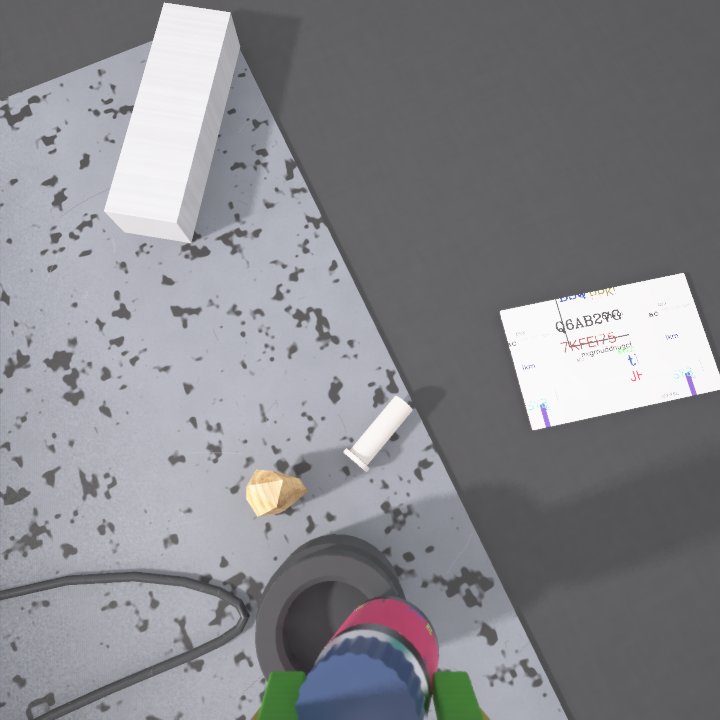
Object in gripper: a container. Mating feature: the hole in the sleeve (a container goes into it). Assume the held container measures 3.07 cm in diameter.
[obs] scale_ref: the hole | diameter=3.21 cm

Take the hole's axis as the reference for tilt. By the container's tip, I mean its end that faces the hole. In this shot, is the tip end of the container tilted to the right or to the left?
It's tilted to the right.
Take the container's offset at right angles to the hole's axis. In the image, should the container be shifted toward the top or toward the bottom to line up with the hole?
Toward the top
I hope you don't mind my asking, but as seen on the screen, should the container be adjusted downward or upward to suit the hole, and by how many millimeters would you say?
Upward, 1.9 mm
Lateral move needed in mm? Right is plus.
-18.9 mm
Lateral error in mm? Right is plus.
18.9 mm
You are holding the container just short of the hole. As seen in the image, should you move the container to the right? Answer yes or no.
No
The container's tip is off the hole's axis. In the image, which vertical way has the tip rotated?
Up
